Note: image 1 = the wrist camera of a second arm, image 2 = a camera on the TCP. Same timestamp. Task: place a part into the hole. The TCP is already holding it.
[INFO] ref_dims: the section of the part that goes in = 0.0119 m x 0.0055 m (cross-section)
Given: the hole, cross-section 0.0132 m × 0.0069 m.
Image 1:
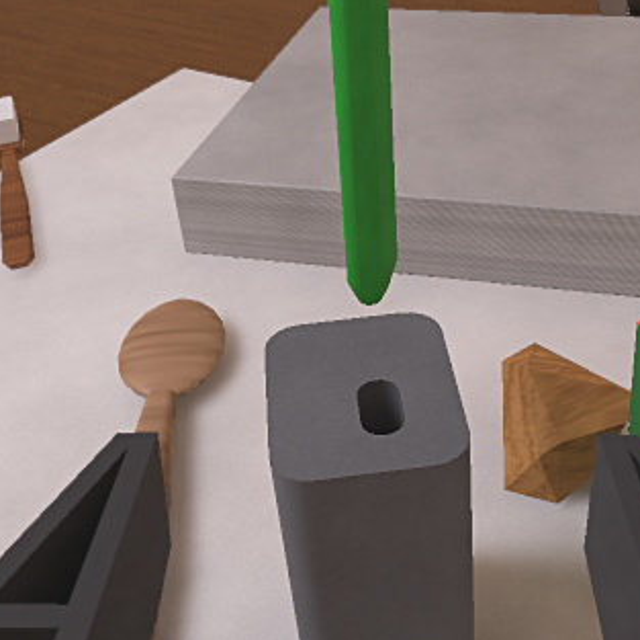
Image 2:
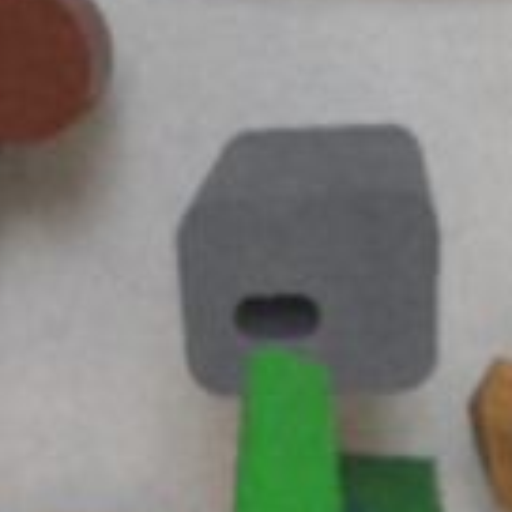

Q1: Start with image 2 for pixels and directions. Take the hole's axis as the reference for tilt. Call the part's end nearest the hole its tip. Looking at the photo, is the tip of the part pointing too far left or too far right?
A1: It's pointing too far left.
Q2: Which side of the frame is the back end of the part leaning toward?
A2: Right
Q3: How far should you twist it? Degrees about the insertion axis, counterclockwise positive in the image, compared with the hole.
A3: +23
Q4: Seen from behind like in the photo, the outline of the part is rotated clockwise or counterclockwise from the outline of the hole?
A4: clockwise
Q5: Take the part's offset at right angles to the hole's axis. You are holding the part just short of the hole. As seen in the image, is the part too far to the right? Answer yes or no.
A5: Yes
